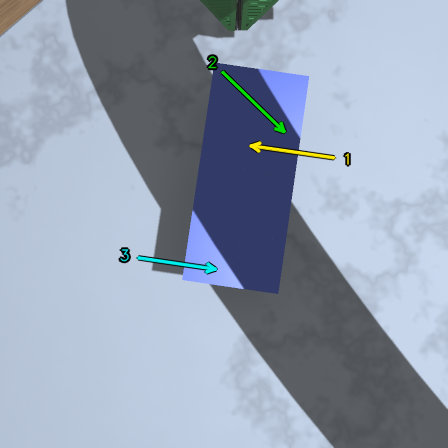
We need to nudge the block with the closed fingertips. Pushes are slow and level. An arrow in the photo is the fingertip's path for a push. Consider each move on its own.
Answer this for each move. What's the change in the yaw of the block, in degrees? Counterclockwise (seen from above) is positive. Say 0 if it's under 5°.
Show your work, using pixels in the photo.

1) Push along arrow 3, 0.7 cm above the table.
Center of mass: (243, 184)
Path: (138, 257) to (215, 269)
Looking along the push, its line passes 5.5 cm right of the center of mass.
Pushing on the right turns it counterclockwise.
Answer: 28

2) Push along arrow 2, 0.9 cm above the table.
Center of mass: (243, 184)
Path: (222, 72) to (284, 131)
Looking along the push, its line passes 4.7 cm left of the center of mass.
Pushing on the left turns it clockwise.
Answer: -24
